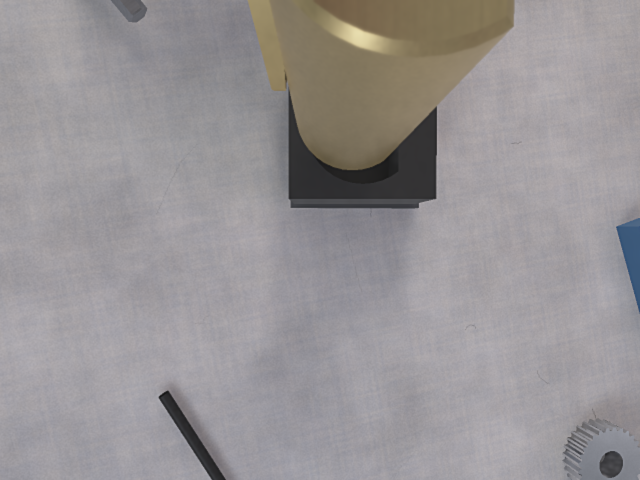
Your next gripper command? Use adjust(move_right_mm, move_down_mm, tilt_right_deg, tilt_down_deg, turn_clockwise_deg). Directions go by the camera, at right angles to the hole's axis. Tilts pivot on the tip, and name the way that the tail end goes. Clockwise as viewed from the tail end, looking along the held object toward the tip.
adjust(5.0, 0.2, 0, 0, 0)
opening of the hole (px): (363, 126)
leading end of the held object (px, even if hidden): (352, 114)
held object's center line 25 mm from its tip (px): (358, 93)
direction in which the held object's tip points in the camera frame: [0.00, -0.03, 1.00]
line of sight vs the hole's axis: 12 deg

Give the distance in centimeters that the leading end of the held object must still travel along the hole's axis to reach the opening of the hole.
Hard to tell when looking along the axis: roughly 0.80 to 2.80 cm. A side view would settle it.
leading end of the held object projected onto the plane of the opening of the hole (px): (348, 125)
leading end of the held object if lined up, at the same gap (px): (367, 114)
